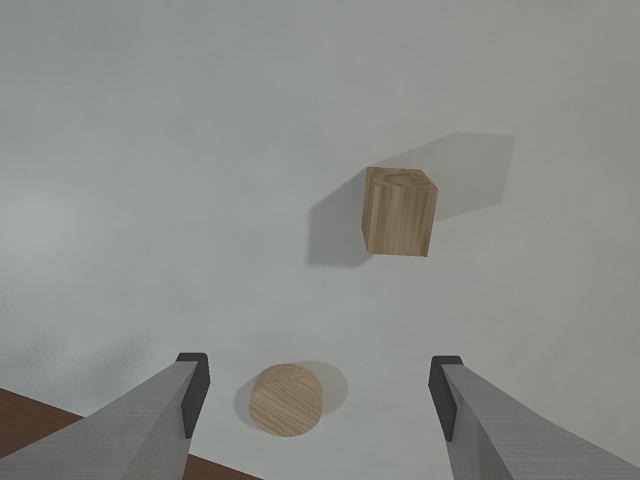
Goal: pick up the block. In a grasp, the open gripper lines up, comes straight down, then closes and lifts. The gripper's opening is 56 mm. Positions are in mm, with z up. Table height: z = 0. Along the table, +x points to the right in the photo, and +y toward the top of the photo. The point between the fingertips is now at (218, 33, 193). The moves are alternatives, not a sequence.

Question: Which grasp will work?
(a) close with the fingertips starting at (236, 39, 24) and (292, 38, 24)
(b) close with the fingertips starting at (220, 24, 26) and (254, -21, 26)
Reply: (a)

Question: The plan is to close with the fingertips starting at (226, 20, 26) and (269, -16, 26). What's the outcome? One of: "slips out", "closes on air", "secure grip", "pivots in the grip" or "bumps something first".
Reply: slips out

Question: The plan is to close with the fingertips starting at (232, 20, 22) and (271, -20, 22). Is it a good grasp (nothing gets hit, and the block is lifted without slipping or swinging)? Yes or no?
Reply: No

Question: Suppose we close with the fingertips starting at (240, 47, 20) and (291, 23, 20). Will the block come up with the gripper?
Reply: Yes.

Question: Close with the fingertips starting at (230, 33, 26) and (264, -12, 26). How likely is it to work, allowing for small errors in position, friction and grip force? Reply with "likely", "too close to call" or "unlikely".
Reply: unlikely

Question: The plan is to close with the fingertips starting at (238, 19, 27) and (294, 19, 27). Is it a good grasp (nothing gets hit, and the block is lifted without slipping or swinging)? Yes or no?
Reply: Yes

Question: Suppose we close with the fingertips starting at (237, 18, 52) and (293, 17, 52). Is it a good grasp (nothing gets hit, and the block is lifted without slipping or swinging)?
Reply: No.

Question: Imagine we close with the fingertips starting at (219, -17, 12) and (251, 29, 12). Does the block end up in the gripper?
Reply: No

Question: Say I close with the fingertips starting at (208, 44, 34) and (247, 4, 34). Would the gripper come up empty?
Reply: Yes

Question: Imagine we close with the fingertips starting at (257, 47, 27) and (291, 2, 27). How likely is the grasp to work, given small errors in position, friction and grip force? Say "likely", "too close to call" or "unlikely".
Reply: too close to call
